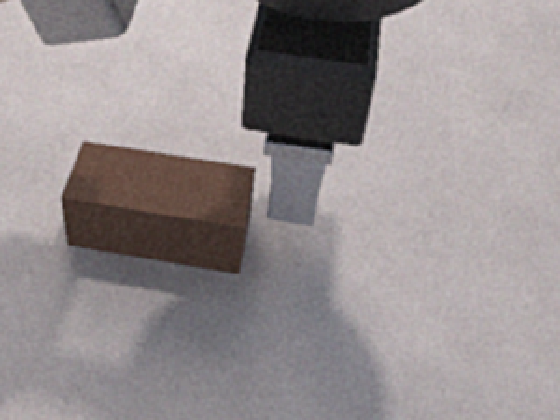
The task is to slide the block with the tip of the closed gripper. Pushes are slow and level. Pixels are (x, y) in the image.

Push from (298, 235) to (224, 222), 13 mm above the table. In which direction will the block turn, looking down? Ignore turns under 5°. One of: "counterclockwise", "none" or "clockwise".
none
